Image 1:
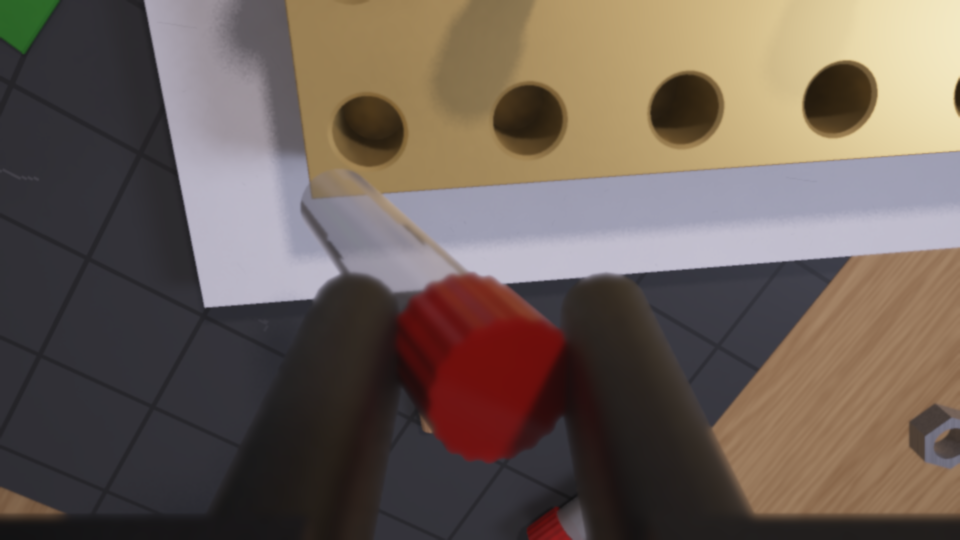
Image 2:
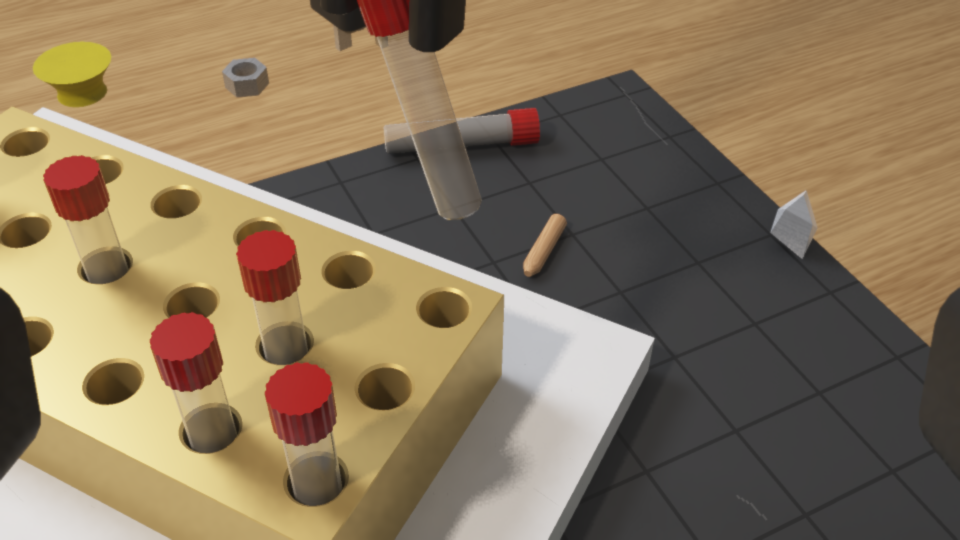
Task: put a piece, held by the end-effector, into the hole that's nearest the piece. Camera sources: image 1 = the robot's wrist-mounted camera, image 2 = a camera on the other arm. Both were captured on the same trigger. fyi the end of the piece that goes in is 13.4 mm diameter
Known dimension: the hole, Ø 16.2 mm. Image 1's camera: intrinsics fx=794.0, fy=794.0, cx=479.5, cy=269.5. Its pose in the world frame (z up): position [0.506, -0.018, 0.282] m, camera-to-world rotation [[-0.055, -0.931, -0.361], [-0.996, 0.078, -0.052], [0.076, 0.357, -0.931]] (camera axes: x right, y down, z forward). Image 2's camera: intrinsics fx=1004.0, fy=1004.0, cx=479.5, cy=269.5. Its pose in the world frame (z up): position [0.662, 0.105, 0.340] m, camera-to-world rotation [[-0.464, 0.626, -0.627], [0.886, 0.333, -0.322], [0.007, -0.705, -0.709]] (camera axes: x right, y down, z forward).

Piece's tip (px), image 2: (460, 208)
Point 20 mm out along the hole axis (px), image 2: (442, 263)
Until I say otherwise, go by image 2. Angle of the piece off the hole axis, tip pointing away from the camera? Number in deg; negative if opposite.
-11
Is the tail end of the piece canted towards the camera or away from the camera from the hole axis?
Away
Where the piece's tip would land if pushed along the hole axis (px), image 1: (353, 154)
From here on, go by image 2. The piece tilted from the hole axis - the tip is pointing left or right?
Right
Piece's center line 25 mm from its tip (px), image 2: (436, 135)
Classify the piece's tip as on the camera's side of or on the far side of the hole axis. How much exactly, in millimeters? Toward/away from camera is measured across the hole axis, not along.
2.2 mm to the far side
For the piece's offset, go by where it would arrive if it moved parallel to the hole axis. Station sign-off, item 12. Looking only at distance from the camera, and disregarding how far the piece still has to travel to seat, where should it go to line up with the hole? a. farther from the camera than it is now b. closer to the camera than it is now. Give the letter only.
b
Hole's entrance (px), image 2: (444, 307)
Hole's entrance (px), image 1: (368, 132)
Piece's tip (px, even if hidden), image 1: (336, 204)
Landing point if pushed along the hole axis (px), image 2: (461, 302)
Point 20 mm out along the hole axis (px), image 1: (362, 152)
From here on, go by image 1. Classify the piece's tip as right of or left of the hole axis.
Left
